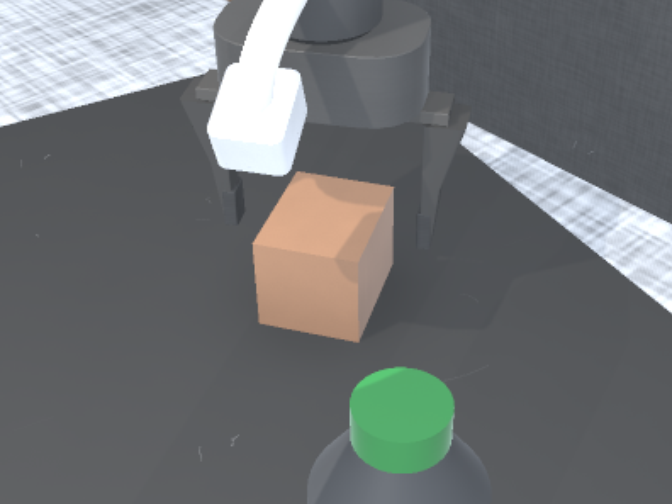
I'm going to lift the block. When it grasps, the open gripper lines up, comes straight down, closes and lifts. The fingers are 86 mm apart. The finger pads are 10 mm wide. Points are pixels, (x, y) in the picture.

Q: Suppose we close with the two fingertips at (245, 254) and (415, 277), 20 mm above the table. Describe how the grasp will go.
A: It's held firmly, and lifts cleanly.
